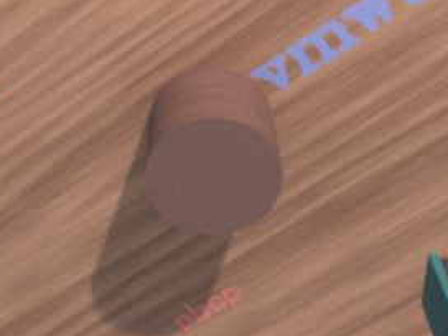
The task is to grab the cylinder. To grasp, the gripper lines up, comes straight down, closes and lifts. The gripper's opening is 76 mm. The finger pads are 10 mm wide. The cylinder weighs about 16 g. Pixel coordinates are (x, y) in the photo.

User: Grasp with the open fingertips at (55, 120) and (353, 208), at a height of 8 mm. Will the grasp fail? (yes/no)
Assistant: no
